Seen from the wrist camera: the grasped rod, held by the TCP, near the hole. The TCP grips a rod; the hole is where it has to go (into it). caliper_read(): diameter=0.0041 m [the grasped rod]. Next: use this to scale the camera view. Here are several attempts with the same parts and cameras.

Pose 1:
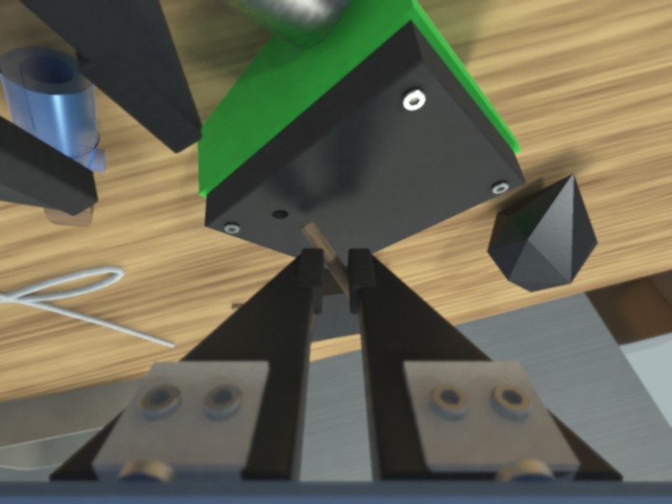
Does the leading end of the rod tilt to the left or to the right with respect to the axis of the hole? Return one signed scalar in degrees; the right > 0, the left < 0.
-30.1
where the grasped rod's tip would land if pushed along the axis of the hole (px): (306, 213)

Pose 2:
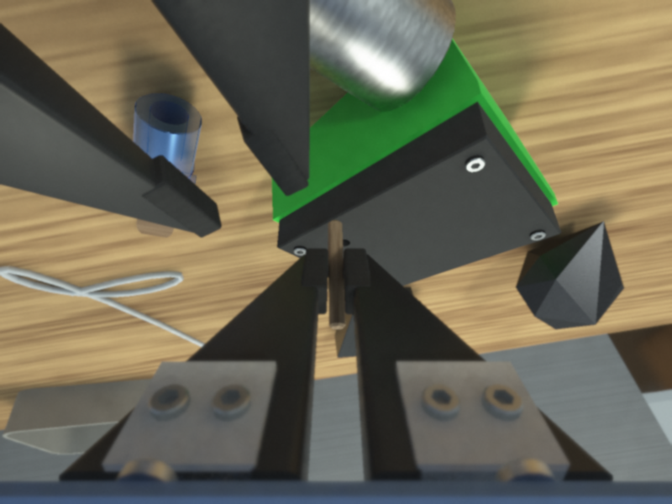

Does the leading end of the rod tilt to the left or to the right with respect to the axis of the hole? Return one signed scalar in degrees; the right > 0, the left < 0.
-1.2

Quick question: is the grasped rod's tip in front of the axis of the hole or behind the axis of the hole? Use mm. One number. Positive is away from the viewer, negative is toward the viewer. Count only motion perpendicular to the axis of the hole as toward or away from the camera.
-15.2
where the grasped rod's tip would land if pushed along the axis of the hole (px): (334, 216)

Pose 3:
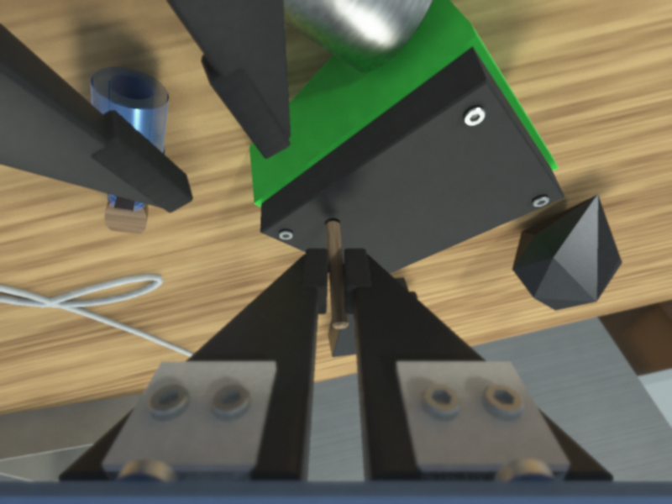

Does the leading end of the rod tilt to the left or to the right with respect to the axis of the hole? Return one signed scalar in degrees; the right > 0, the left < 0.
0.1

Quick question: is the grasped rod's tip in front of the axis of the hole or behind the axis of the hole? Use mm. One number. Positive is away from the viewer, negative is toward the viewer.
-3.2
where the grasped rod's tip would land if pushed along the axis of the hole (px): (332, 216)

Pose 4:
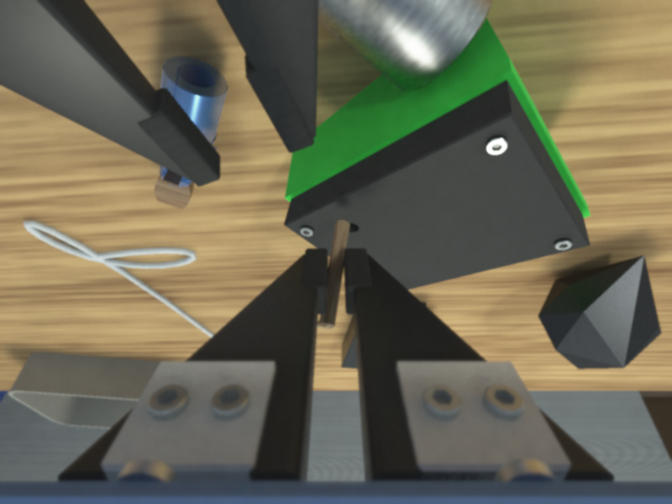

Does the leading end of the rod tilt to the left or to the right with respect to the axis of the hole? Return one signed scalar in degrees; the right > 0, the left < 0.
-1.0

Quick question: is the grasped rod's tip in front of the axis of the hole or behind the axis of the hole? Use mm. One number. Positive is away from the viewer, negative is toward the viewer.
-8.4
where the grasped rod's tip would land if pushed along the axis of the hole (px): (345, 209)

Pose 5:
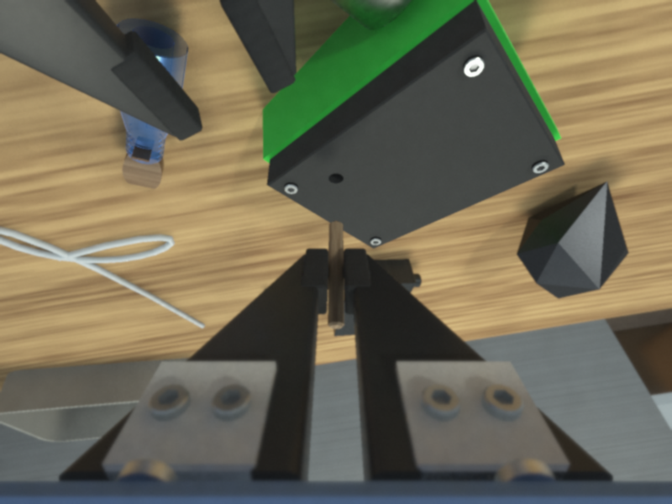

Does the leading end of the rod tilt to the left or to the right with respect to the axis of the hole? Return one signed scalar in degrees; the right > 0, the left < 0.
0.0

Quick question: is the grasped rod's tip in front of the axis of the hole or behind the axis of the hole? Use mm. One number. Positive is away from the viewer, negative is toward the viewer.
0.0
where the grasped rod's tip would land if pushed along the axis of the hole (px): (335, 178)

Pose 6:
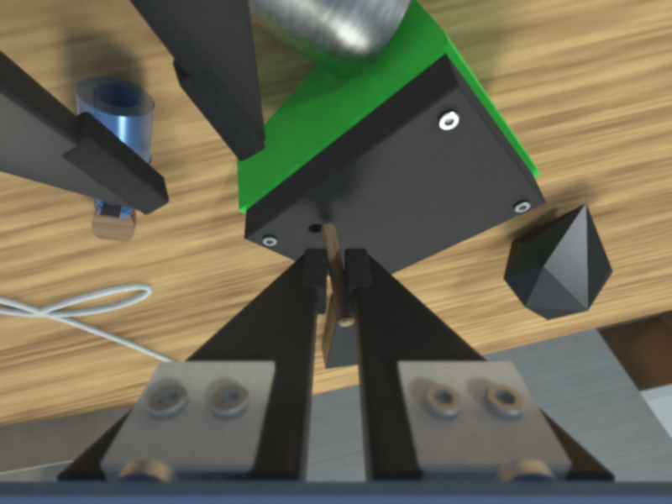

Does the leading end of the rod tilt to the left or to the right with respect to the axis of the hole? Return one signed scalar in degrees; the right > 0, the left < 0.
-5.3

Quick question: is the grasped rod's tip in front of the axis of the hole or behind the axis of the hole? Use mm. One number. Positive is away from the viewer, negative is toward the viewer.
-3.2
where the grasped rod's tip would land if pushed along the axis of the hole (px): (327, 221)

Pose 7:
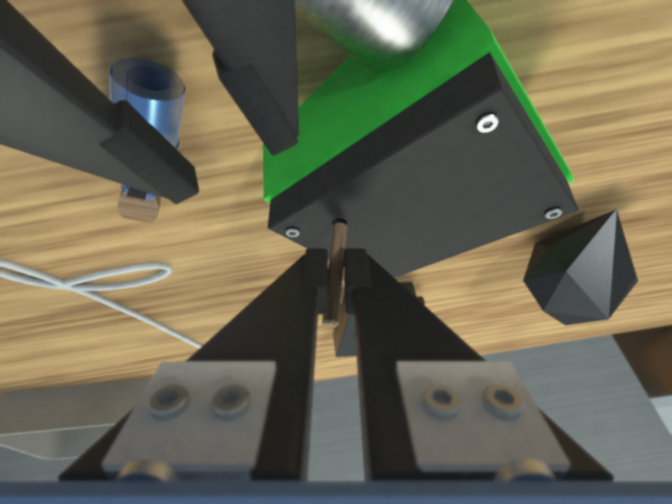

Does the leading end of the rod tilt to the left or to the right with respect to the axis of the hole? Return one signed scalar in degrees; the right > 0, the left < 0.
5.1

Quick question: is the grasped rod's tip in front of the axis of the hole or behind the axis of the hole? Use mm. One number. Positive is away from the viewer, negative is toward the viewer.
-2.1
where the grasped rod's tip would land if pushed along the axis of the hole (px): (340, 218)

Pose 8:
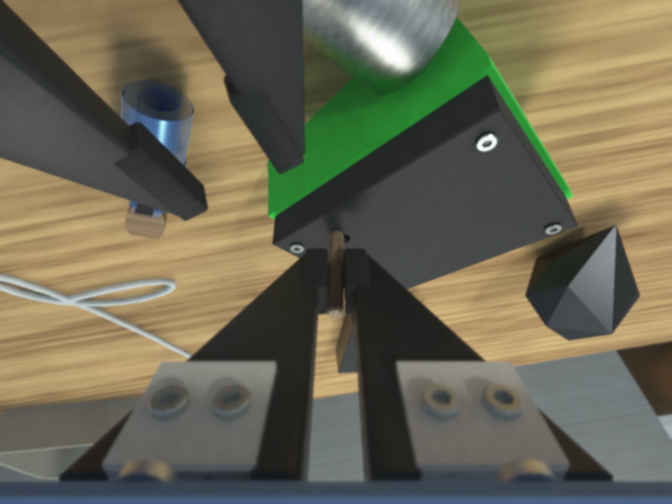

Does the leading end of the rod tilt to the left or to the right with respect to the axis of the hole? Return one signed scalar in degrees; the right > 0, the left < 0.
0.7

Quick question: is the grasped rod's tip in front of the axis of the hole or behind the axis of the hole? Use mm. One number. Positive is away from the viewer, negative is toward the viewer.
-2.5
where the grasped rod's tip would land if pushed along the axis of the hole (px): (336, 233)
